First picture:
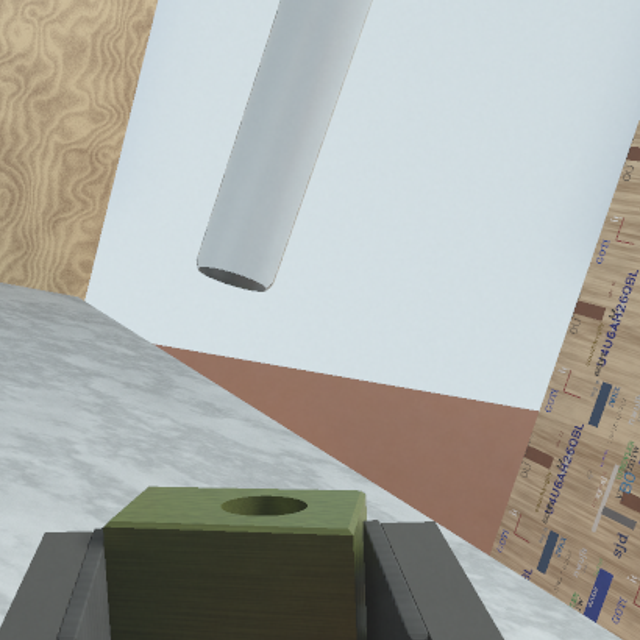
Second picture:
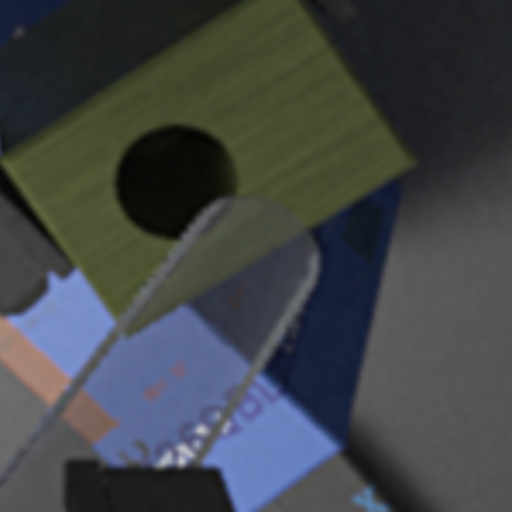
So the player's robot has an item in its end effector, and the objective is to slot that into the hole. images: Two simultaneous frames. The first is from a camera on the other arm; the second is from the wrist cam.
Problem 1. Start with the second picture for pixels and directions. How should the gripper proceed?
Swing the item's rear end 20 deg right and 9 deg up in the image, pivoting on its tip. Move the item 3.2 mm left and 0.9 mm down in the image. Then guide it straight in.
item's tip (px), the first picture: (232,279)
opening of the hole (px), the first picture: (263,505)
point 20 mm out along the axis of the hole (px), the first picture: (257,358)
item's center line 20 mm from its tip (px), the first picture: (281,132)
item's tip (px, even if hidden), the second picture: (254,252)
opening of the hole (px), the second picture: (175,182)
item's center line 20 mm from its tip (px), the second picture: (189,345)
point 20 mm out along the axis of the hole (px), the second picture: (199,231)
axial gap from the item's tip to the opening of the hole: 30.7 mm
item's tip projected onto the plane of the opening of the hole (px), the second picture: (211,175)
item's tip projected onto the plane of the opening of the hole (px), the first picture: (241,503)
